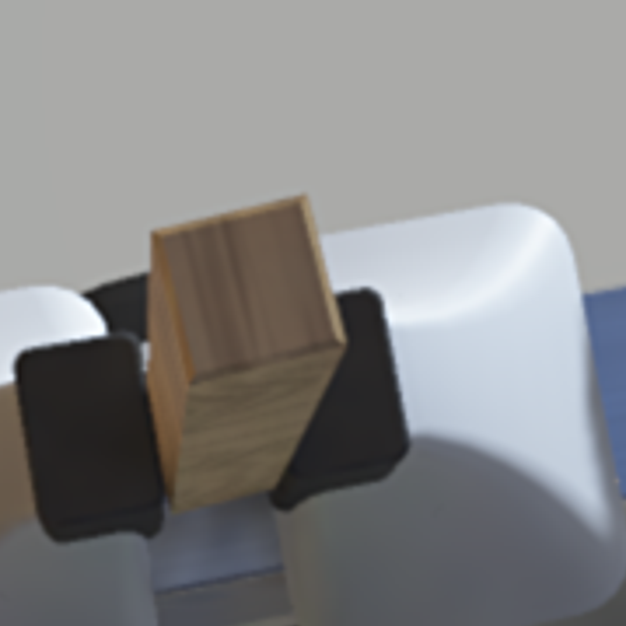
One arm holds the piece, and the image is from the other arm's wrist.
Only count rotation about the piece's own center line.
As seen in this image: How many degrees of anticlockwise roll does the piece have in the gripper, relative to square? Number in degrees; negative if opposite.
3.8
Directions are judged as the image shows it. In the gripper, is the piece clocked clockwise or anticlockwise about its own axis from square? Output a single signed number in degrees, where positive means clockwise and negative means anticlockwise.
-3.8
